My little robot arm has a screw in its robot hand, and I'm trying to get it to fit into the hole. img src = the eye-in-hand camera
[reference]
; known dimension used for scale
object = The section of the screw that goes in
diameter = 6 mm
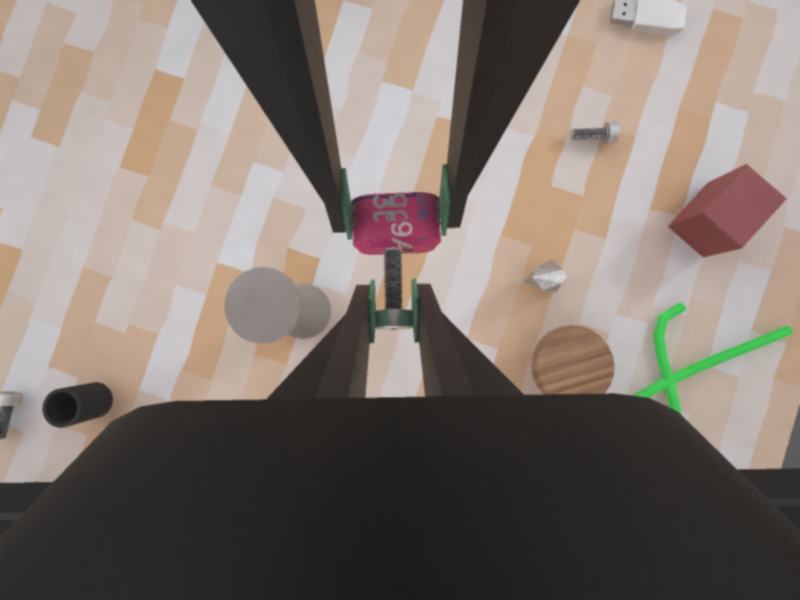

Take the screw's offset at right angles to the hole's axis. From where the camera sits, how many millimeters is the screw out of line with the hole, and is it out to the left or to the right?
4 mm, to the left
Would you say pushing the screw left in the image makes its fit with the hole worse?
Yes
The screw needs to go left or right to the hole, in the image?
Right
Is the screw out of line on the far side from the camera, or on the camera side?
On the camera side, 8 mm.
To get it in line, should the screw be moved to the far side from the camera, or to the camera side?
To the far side from the camera, 8 mm.
